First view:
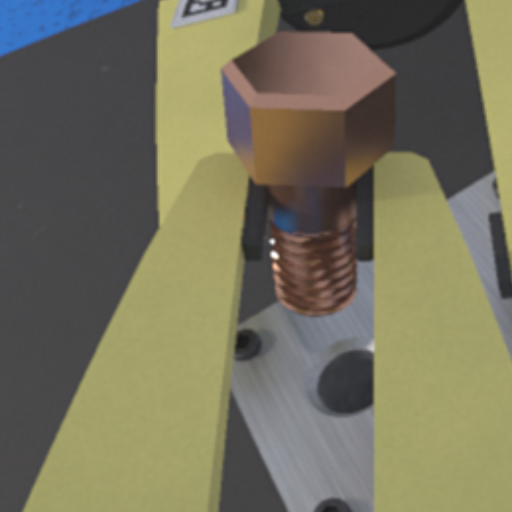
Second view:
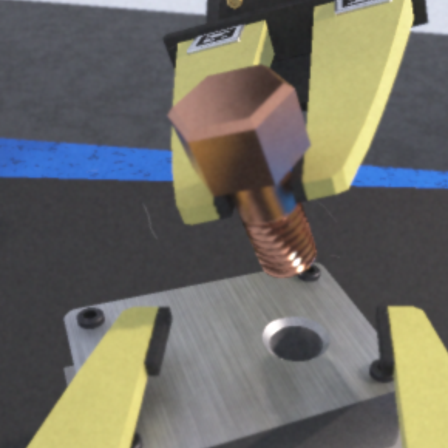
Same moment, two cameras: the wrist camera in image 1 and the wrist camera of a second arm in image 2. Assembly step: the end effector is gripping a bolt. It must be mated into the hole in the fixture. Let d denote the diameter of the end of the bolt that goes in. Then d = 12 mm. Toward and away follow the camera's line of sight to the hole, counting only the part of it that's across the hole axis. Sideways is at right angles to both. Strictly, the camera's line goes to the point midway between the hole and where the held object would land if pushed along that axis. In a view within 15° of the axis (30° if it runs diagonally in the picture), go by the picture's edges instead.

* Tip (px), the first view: (316, 291)
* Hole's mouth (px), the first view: (349, 376)
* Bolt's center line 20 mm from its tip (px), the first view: (311, 175)
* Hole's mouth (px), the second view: (296, 338)
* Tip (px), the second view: (289, 258)
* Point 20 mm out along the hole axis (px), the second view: (301, 264)
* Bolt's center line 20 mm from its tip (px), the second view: (259, 179)
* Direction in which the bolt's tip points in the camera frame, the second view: [0.24, 0.64, 0.73]
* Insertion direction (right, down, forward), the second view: [-0.07, 0.78, 0.62]
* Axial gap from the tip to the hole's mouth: 0.0217 m
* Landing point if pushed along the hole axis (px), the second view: (285, 339)
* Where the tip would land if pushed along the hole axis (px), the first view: (364, 370)

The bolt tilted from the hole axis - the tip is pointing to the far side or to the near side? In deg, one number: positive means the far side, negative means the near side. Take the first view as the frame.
-2

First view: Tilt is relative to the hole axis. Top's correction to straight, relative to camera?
2° toward the camera.

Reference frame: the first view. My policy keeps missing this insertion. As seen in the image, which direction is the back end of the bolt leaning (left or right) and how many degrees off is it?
Right, 21 degrees

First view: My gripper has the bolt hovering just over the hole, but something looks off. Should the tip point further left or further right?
Further right.
